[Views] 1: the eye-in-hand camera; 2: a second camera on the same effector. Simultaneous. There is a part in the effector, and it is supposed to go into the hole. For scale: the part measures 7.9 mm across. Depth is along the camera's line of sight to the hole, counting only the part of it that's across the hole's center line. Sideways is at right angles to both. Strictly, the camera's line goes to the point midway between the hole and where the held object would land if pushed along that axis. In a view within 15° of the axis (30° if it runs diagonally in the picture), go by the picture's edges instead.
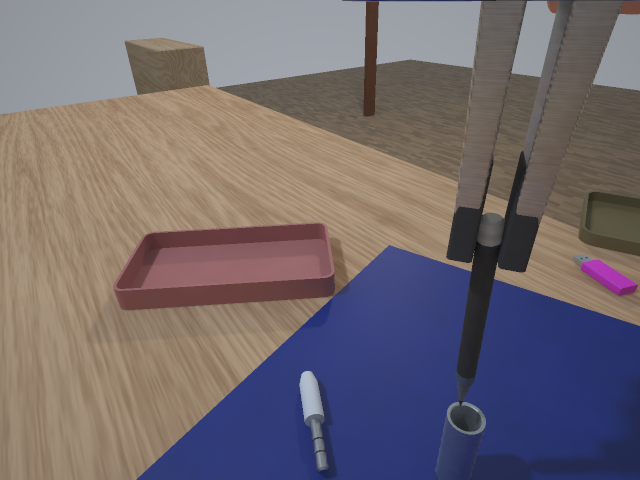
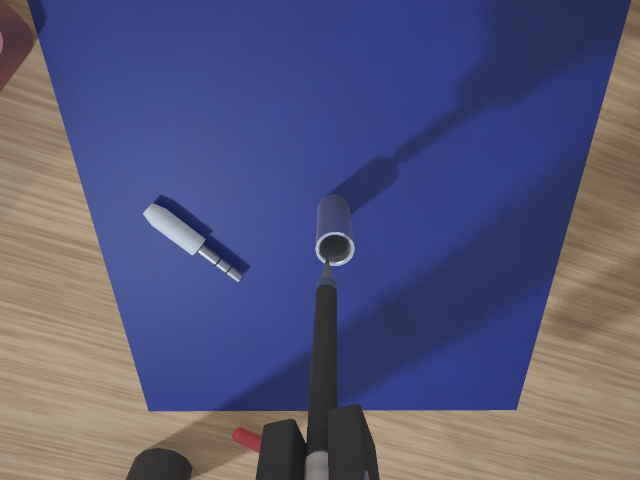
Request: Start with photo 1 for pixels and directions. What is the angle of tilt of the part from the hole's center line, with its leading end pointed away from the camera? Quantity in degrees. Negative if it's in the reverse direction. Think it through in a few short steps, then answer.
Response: Leading end at (460, 405)
50 mm back along its center line: (474, 325)
If it were straight, that would be at (478, 322)
The difference has a component of 4.0 px closer to the camera
At about 1.66 px/mm, that's 4.0 / 1.66 = 2.4 mm
Its back end leans asin(2.4 / 50) = 3° that way, so its leading end points farther from the camera
Answer: 3
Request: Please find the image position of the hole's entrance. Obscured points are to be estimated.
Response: (466, 417)
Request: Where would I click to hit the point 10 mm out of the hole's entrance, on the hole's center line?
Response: (469, 403)
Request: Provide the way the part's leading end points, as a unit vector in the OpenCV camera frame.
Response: [0.08, 0.84, 0.54]
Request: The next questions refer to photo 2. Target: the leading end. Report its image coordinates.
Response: (327, 259)
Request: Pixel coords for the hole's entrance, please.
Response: (335, 249)
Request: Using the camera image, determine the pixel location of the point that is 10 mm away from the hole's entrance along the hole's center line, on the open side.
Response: (335, 260)
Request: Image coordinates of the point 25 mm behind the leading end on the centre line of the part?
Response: (326, 295)
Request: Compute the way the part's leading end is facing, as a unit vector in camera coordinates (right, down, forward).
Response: [0.03, -0.50, 0.87]
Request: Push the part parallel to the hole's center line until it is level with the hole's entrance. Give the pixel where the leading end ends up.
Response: (327, 251)
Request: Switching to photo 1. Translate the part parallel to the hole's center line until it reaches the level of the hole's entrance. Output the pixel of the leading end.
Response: (458, 415)
